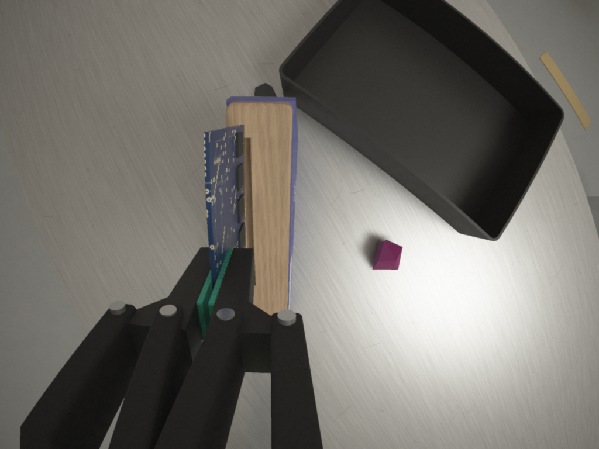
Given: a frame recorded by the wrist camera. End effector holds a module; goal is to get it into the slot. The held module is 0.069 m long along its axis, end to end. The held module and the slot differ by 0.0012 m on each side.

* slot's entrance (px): (249, 221)
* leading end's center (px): (243, 225)
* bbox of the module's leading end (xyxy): [240, 130, 248, 306]
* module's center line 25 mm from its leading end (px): (236, 244)
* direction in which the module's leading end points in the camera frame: [-0.02, -0.32, 0.95]
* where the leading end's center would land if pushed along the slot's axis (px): (252, 199)
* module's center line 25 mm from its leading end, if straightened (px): (234, 255)
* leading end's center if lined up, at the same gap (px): (240, 249)

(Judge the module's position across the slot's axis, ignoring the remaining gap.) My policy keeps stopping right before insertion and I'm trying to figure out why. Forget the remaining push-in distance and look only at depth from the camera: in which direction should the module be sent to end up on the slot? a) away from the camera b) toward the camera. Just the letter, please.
a

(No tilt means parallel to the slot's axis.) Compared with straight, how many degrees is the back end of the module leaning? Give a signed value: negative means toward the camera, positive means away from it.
-13°

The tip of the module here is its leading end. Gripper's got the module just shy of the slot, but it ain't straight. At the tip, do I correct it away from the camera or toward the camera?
Toward

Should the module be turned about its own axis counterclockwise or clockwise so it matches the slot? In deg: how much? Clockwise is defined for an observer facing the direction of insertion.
clockwise, 1°
